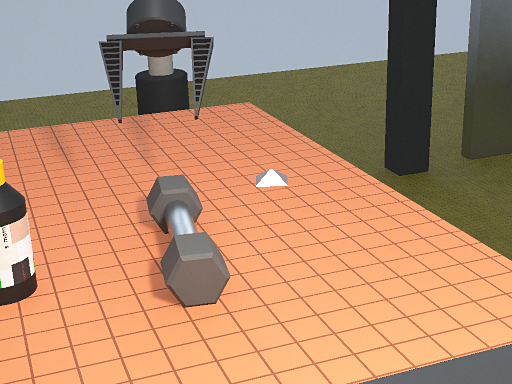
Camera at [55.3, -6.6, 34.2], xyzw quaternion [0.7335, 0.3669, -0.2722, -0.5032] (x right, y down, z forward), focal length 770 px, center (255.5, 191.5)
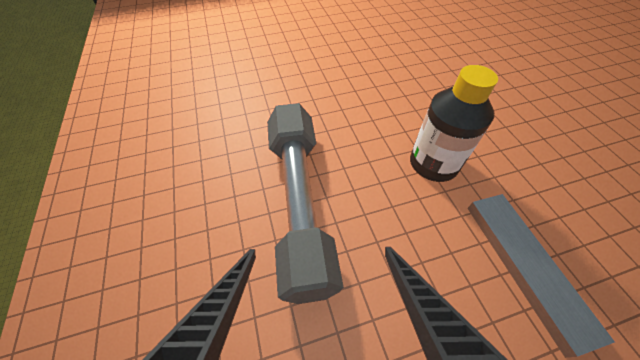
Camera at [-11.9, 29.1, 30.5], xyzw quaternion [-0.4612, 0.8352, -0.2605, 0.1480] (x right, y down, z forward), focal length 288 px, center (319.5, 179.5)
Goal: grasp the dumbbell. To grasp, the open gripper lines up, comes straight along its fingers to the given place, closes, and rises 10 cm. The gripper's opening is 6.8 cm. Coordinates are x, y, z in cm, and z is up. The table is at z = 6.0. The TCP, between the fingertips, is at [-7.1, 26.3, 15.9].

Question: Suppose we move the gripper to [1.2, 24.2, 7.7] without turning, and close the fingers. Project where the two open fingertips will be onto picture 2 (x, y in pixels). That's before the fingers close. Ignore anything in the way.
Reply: [254, 199] and [328, 198]

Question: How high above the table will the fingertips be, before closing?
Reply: 1.7 cm

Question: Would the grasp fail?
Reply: No

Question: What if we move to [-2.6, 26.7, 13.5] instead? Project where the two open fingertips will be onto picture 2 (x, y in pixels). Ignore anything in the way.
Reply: [227, 214] and [329, 212]

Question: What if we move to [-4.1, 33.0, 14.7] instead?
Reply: [123, 279] and [248, 277]

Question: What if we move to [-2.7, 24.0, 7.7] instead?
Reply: [275, 232] and [355, 231]

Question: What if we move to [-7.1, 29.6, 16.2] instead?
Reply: [191, 287] and [332, 284]
